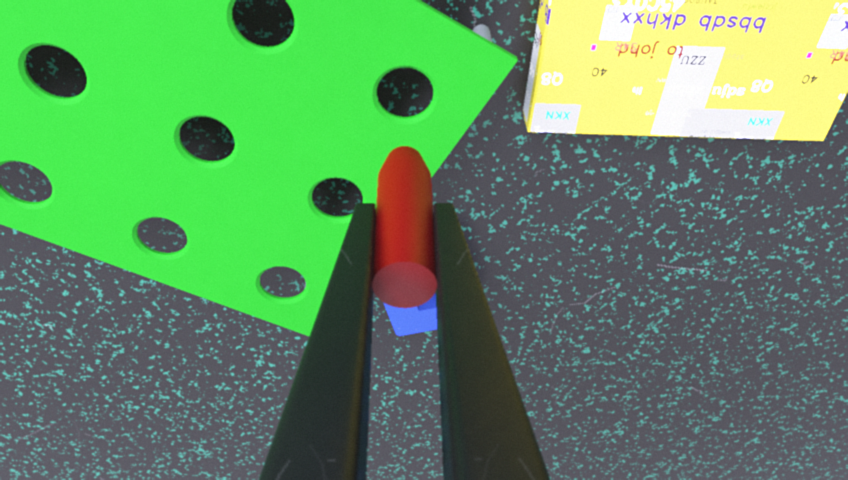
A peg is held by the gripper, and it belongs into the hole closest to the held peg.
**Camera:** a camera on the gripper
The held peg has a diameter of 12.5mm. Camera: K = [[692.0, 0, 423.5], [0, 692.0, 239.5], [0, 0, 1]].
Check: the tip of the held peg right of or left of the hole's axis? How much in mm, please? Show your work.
Tip at (404, 161), hole at (405, 95)
Gap along the axis ≈ 25.2 mm
Pushed straight in, it lands at (404, 108)
Its miss has a component of 0.7 px left
Scale that way ≈ 3.76 px/mm
Offset = 0.7 / 3.76 = 0.2 mm
=> Left, 0.2 mm

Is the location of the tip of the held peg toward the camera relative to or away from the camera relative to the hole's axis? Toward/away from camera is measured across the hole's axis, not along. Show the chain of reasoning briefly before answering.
Tip at (404, 161), hole at (405, 95)
Gap along the axis ≈ 25.2 mm
Pushed straight in, it lands at (404, 108)
Its miss has a component of 12.8 px away from the camera
Scale that way ≈ 3.35 px/mm
Offset = 12.8 / 3.35 = 3.8 mm
=> Away

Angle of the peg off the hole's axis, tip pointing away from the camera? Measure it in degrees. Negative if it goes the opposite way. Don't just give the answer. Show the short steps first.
Tip at (404, 161)
30 mm back along its center line: (404, 242)
If it were straight, that would be at (404, 242)
The difference has a component of 0.0 px toward the camera
At about 3.67 px/mm, that's 0.0 / 3.67 = 0.0 mm
Its back end leans asin(0.0 / 30) = 0° that way
=> 0

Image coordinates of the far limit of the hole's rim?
(405, 120)

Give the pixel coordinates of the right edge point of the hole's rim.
(433, 95)

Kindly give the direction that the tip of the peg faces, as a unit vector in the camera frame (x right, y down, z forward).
[-0.02, -0.65, 0.76]

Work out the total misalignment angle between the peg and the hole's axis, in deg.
0°
